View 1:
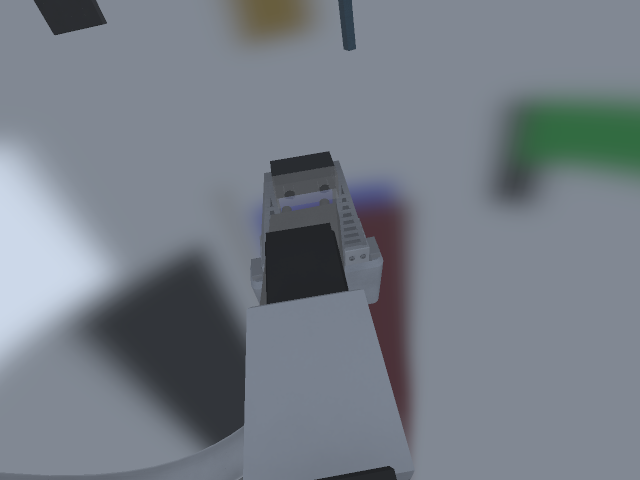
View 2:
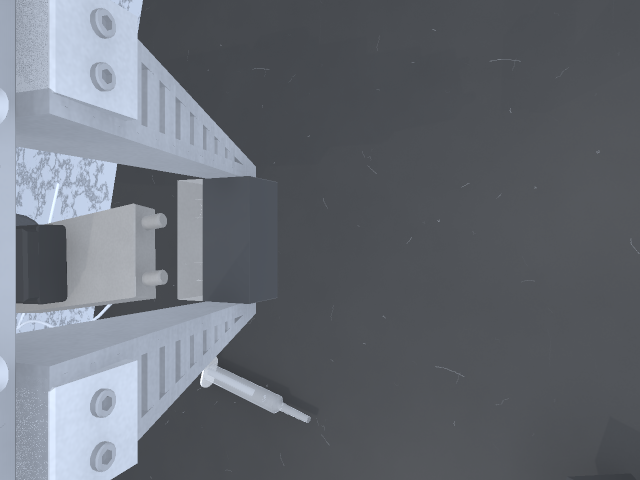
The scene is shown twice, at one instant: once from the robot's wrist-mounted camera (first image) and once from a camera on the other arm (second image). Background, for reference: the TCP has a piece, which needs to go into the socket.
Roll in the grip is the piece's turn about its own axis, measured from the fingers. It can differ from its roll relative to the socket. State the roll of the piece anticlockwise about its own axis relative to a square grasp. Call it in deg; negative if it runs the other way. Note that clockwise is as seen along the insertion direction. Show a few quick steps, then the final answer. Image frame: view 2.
Across its tip, its midline runs from [163, 213] to [164, 284]
Square in the fingers, that would run from [159, 212] to [167, 283]
So it's rolled about 8° anticlockwise
Final answer: 8

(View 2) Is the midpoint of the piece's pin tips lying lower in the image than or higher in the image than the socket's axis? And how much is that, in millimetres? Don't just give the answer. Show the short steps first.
Tip at [163, 248], socket at [194, 239]
Gap along the axis ≈ 16.6 mm
Pushed straight in, it lands at [205, 248]
Its miss has a component of 8.4 px toward the bottom of the picture
Scale that way ≈ 3.29 px/mm
Offset = 8.4 / 3.29 = 2.6 mm
Final answer: 2.6 mm lower

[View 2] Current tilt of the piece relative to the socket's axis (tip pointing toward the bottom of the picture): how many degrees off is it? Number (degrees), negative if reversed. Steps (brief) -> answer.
Tip at [163, 248]
30 mm back along its center line: [96, 260]
If it were straight, that would be at [96, 247]
The difference has a component of 12.5 px toward the bottom of the picture
At about 2.88 px/mm, that's 12.5 / 2.88 = 4.3 mm
Its rear end leans asin(4.3 / 30) = 8° that way, so its tip points toward the top of the picture
Final answer: -8

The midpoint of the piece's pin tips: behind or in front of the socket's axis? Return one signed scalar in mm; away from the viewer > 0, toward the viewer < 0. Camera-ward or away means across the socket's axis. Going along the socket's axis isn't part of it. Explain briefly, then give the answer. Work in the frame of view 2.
Tip at [163, 248], socket at [194, 239]
Gap along the axis ≈ 16.6 mm
Pushed straight in, it lands at [205, 248]
Its miss has a component of 11.1 px away from the viewer
Scale that way ≈ 2.08 px/mm
Offset = 11.1 / 2.08 = 5.3 mm
Final answer: 5.3

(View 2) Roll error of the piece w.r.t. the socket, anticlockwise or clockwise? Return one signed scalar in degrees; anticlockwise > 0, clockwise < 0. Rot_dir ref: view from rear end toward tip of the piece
8

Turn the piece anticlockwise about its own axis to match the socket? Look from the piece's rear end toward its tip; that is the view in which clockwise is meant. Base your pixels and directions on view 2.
No
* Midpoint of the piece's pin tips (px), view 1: [305, 205]
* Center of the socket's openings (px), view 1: [307, 192]
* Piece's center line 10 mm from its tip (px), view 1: [305, 219]
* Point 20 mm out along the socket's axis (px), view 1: [312, 217]
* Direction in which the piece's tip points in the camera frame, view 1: [-0.02, -0.72, 0.69]
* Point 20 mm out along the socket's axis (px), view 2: [143, 239]
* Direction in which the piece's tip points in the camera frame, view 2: [0.90, -0.15, -0.40]
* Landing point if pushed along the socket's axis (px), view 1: [301, 185]

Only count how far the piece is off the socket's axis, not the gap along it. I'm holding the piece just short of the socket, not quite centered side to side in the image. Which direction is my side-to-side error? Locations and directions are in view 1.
Leftward.

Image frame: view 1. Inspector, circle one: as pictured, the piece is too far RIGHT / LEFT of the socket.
Left

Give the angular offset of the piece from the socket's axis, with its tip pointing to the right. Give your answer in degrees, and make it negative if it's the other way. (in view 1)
8

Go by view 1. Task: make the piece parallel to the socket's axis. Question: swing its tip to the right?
No
